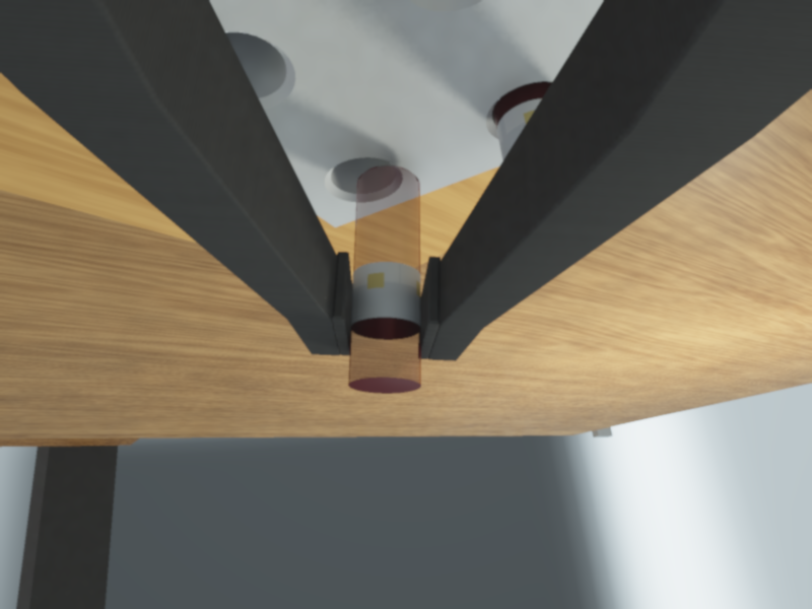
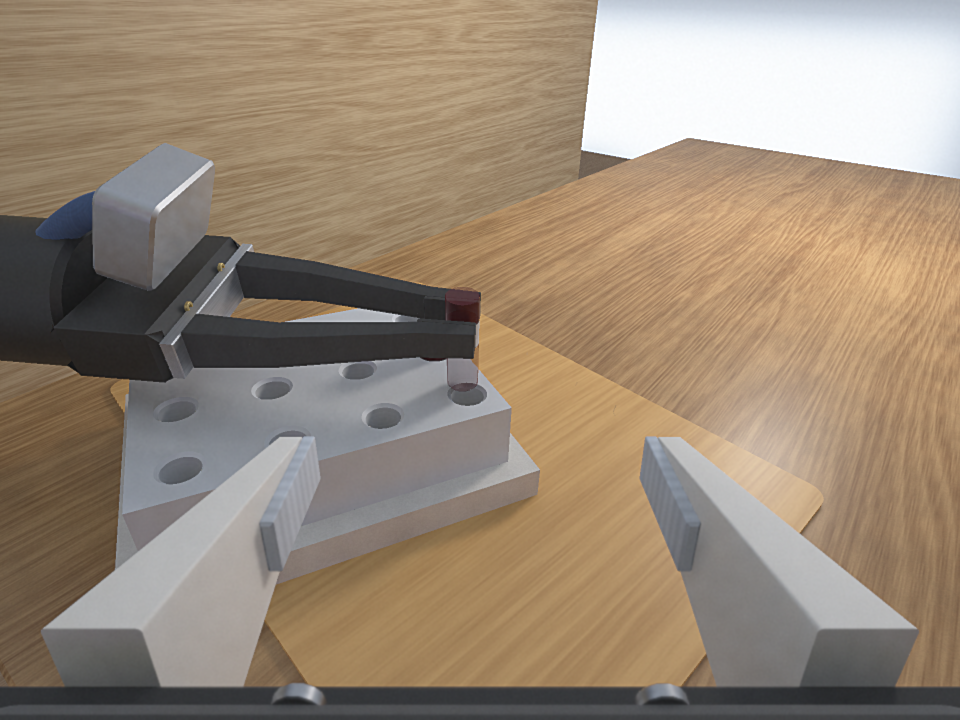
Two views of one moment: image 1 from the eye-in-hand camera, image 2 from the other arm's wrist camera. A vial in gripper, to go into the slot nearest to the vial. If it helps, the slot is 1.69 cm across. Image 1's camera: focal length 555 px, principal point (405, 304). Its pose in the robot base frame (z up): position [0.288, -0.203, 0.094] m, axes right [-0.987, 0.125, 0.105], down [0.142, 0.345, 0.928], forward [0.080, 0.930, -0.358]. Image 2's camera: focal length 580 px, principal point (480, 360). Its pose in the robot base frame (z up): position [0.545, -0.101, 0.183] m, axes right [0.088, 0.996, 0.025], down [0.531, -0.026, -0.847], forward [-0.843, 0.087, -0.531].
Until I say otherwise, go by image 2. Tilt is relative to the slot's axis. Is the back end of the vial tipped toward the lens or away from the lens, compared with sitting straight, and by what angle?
Toward the lens, 6°
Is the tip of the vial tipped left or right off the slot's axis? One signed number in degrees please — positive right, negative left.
1
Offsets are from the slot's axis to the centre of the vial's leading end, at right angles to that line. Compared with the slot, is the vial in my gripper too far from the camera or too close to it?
It's too far from the camera.
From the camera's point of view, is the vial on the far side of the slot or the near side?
The far side
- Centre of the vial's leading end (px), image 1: (388, 181)
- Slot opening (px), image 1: (364, 181)
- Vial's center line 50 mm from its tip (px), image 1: (384, 375)
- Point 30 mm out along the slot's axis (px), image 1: (373, 287)
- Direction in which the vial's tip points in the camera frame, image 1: [0.00, -0.93, 0.36]
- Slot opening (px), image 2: (467, 393)
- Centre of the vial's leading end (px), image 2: (462, 382)
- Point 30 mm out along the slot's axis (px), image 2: (468, 342)
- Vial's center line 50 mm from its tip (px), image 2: (462, 299)
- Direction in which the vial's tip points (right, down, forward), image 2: [-0.02, 0.78, 0.62]
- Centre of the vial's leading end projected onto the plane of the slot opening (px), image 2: (462, 386)
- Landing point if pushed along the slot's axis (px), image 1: (387, 172)
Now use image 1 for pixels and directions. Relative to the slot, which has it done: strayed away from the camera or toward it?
toward
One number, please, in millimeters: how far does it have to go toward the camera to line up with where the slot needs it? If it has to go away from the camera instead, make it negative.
-2.8 mm
